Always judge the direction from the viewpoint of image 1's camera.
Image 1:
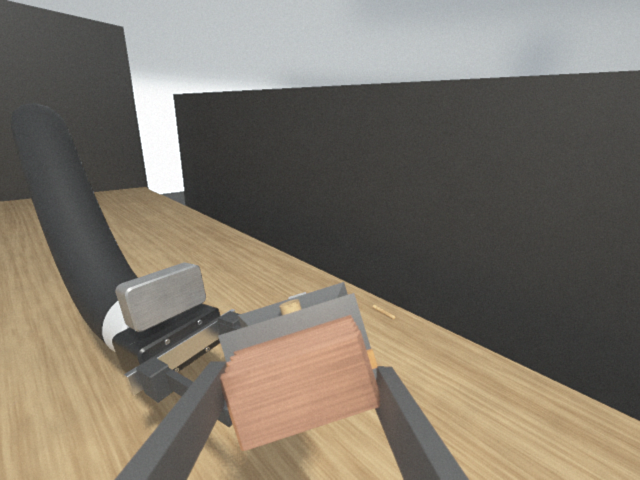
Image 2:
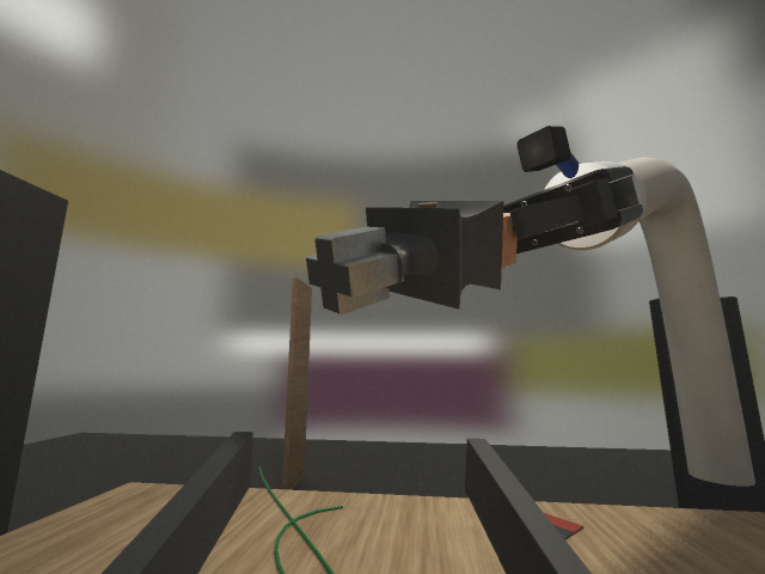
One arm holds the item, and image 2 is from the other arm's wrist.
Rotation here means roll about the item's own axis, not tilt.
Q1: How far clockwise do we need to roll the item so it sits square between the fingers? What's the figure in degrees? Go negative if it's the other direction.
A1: 19.5
